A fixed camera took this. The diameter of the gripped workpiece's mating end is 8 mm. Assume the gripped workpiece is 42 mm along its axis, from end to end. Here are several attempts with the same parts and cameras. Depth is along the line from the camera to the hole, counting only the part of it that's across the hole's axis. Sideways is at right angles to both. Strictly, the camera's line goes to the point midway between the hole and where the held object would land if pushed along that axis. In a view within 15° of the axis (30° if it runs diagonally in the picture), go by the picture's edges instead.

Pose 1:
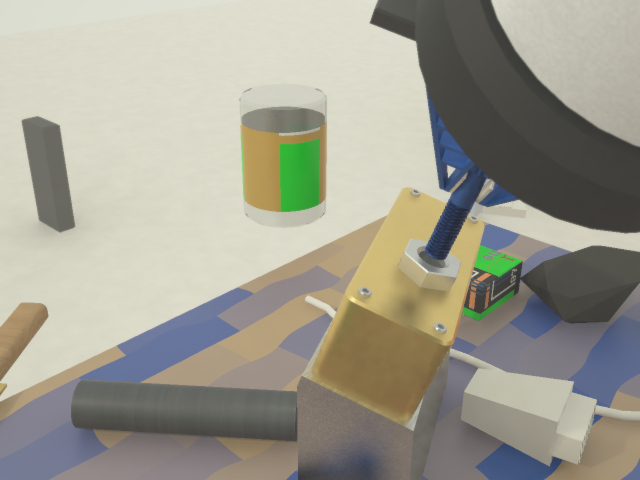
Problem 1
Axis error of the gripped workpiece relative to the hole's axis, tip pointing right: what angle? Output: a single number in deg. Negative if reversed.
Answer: 0
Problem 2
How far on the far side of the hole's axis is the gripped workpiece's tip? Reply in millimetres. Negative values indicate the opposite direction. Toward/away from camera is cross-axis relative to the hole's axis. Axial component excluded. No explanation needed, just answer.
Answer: 0.0
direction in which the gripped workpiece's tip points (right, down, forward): [-0.32, 0.80, 0.50]

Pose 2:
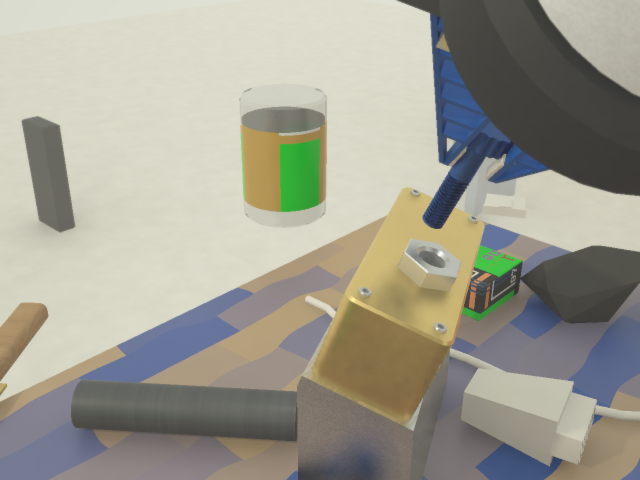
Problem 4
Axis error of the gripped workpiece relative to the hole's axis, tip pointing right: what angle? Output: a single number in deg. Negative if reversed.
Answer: -5
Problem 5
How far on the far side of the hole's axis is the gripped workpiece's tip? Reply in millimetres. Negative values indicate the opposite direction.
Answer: 10.1
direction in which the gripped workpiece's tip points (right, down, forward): [-0.36, 0.72, 0.59]

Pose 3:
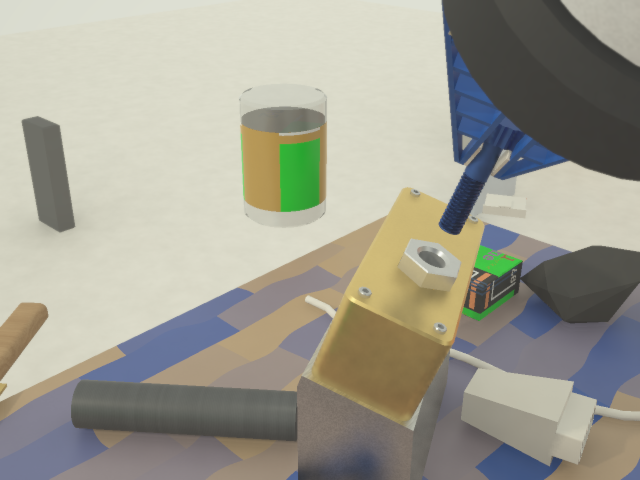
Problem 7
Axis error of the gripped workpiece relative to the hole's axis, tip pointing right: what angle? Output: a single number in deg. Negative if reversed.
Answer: 0
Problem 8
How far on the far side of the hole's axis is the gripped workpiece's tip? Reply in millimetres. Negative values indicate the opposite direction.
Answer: 2.4
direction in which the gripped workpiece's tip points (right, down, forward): [-0.33, 0.80, 0.50]

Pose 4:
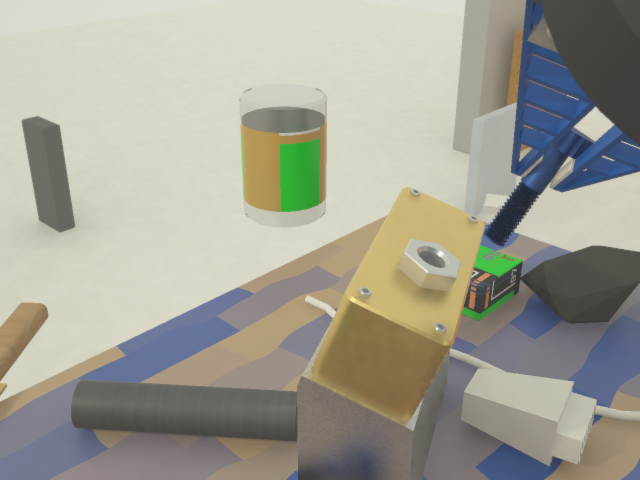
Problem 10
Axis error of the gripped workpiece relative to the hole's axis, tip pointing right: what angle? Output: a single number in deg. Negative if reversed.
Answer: -7
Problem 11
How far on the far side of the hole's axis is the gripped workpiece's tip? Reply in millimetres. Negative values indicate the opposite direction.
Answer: -0.9
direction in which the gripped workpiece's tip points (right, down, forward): [-0.49, 0.80, 0.34]

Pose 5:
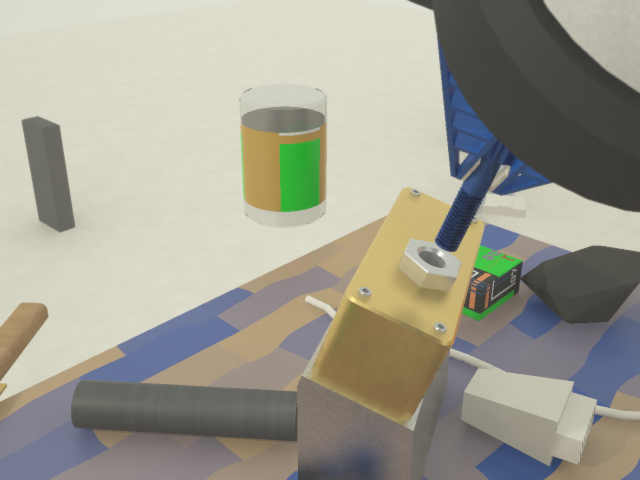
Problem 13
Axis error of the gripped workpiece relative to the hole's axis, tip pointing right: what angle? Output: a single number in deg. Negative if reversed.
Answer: 0
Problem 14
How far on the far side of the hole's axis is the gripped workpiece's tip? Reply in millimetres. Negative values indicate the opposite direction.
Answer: -8.3
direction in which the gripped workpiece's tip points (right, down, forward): [-0.32, 0.80, 0.50]
